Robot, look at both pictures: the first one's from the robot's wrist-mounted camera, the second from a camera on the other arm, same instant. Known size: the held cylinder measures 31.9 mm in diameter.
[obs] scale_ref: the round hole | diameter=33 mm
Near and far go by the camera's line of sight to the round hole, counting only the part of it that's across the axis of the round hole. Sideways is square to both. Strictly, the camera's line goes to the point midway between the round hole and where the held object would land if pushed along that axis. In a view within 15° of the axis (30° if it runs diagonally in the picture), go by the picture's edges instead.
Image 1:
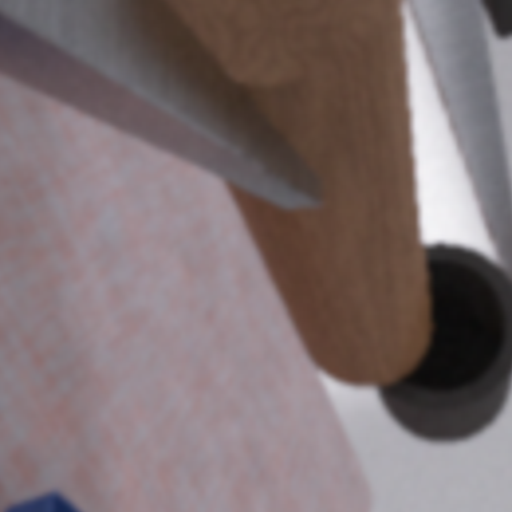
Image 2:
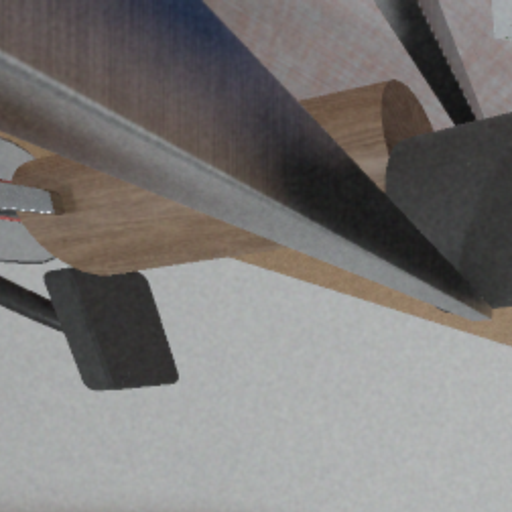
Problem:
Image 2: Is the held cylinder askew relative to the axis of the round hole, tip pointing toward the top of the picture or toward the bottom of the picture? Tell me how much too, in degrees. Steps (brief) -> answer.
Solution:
Tip at x=418, y=157
50 mm back along its center line: x=259, y=186
If it were straight, that would be at x=274, y=191
The difference has a component of 6.6 px toward the top of the picture
At about 4.41 px/mm, that's 6.6 / 4.41 = 1.5 mm
Its back end leans asin(1.5 / 50) = 2° that way, so its tip points toward the bottom of the picture
Final answer: Down, 2°
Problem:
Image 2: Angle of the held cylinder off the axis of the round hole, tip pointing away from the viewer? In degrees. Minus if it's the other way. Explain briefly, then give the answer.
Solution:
Tip at x=418, y=157
50 mm back along its center line: x=259, y=186
If it were straight, that would be at x=274, y=191
The difference has a component of 13.1 px toward the viewer
At about 2.64 px/mm, that's 13.1 / 2.64 = 5.0 mm
Its back end leans asin(5.0 / 50) = 6° that way, so its tip points away from the viewer
Final answer: 6
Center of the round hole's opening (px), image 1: x=440, y=325
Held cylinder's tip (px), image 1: x=365, y=324
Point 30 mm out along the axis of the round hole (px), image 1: x=436, y=287
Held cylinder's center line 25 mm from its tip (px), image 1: x=353, y=282
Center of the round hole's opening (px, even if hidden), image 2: x=438, y=232
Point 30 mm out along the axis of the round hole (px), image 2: x=349, y=247
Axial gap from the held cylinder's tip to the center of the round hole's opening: 2.8 mm
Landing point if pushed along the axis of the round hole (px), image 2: x=427, y=155
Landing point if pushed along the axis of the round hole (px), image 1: x=366, y=327
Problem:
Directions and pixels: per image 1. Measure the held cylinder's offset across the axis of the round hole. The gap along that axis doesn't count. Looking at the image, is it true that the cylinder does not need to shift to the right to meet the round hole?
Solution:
No
